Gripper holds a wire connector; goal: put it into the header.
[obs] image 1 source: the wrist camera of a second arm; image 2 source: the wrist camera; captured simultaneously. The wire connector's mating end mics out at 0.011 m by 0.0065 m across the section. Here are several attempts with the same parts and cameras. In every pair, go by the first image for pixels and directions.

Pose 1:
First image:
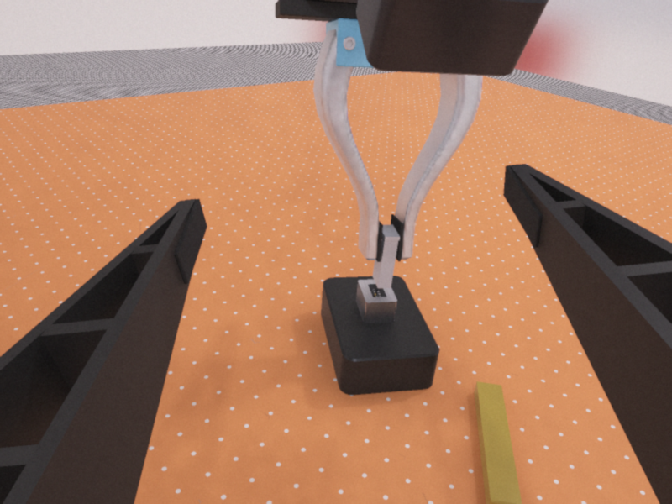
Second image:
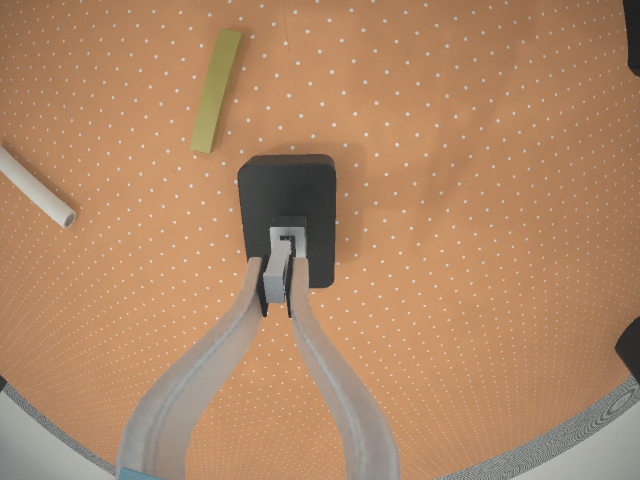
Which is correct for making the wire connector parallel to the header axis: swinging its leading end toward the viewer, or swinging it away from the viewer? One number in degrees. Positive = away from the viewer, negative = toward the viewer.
1

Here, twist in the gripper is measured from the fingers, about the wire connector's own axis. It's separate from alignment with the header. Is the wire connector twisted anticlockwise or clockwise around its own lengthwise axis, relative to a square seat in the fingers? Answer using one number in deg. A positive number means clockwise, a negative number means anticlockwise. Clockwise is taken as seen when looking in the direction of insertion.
0

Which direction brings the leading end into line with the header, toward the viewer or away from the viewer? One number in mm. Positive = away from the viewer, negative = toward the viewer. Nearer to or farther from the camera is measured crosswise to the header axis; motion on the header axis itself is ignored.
0.2

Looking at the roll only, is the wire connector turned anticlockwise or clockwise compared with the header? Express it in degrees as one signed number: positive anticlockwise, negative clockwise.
0
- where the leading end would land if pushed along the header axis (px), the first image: [380, 291]
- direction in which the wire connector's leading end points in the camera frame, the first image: [-0.09, 0.88, 0.48]

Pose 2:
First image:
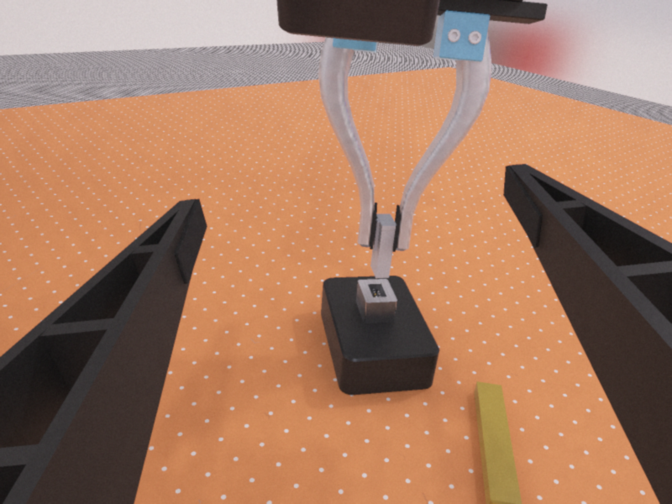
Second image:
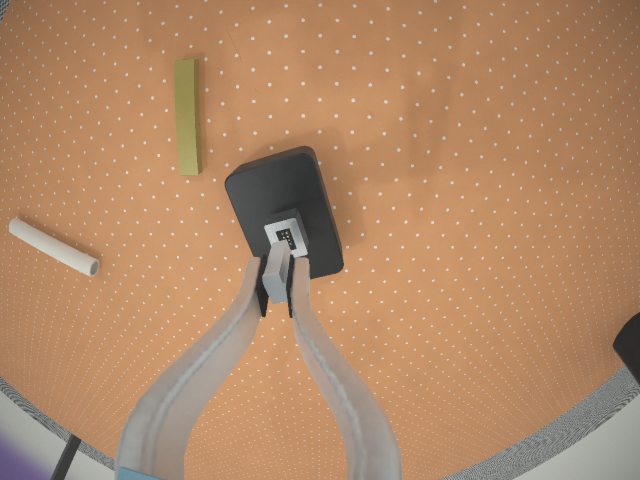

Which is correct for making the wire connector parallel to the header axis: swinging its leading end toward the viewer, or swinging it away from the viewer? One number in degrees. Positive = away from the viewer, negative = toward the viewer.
0

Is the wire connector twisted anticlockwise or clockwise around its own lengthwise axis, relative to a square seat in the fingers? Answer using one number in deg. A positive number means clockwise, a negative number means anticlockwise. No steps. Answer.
-16

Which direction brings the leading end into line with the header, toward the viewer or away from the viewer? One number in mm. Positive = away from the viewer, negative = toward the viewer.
0.0

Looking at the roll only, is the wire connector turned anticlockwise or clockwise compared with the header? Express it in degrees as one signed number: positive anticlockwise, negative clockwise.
0
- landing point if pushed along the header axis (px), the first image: [377, 290]
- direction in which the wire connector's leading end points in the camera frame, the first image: [-0.08, 0.87, 0.49]

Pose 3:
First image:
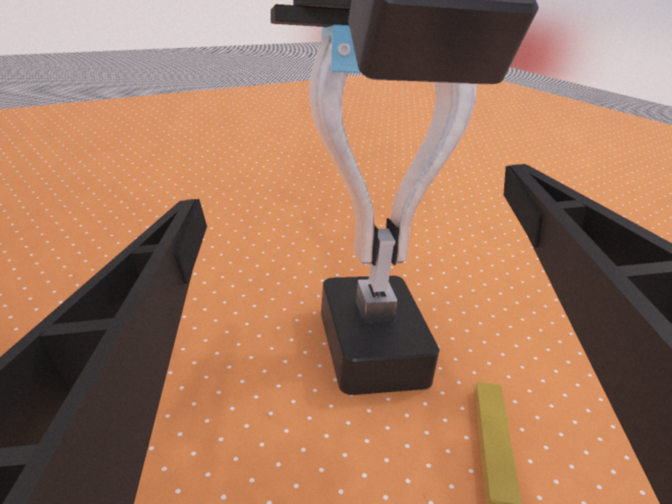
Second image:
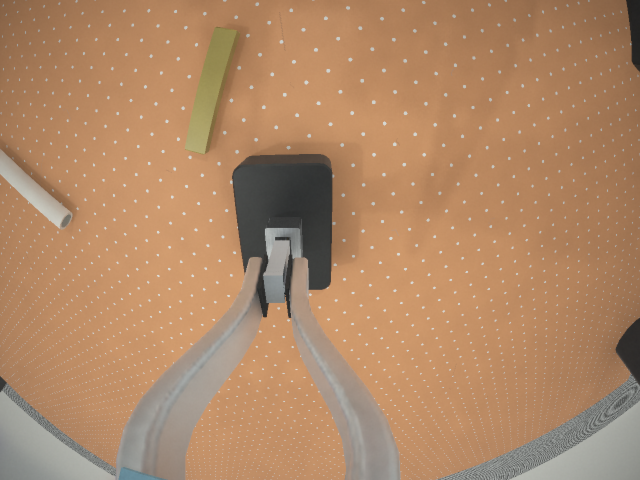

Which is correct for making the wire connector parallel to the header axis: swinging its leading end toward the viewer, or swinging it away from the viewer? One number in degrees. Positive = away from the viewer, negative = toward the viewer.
0

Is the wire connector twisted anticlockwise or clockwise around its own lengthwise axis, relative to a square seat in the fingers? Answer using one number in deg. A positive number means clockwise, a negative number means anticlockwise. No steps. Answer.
0

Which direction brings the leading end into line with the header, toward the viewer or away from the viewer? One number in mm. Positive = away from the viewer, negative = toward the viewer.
0.0

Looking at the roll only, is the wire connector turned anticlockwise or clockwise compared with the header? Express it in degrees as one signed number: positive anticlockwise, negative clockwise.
0
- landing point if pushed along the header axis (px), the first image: [377, 290]
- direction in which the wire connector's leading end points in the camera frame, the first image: [-0.08, 0.87, 0.49]

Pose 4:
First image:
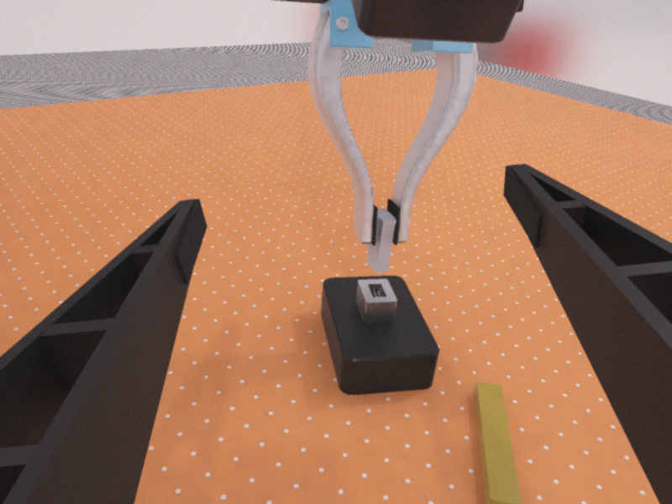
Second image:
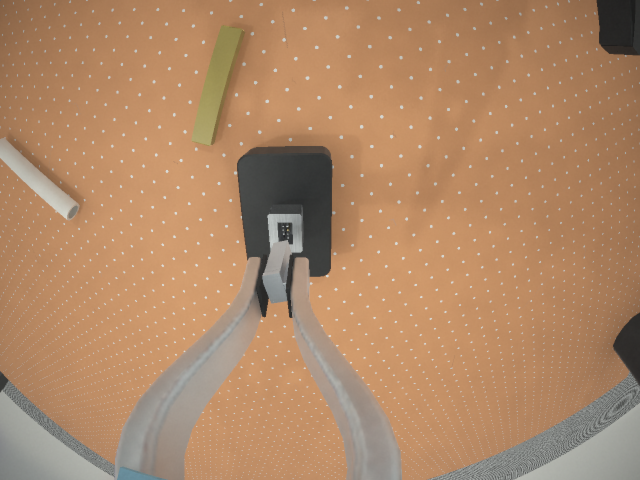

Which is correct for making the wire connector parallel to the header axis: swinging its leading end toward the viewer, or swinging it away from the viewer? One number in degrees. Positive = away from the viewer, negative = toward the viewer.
-1

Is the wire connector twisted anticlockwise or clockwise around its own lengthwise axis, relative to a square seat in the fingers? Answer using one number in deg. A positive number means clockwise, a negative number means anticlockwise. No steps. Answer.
-13

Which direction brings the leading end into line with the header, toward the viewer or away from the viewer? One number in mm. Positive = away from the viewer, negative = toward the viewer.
-3.2

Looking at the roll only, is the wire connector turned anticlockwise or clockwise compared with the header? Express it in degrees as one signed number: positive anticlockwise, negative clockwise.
13
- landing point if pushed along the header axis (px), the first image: [374, 286]
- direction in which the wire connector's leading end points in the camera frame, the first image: [-0.09, 0.86, 0.50]

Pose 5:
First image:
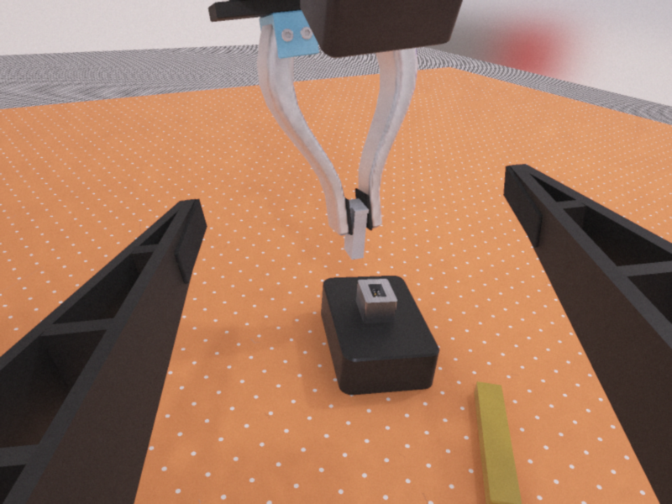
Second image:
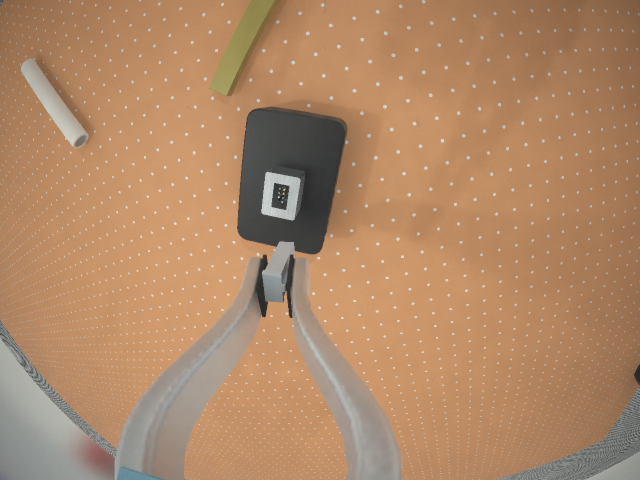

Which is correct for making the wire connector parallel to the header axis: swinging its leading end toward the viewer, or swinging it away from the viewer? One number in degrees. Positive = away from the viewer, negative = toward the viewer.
-3

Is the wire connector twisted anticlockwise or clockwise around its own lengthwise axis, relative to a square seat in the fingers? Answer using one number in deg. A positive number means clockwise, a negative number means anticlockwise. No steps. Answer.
0

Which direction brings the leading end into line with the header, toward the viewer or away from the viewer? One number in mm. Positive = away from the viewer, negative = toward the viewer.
-18.9

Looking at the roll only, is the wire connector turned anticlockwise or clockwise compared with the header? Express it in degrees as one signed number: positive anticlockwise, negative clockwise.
10
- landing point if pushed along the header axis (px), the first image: [352, 267]
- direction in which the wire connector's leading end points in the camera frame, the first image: [-0.05, 0.85, 0.53]
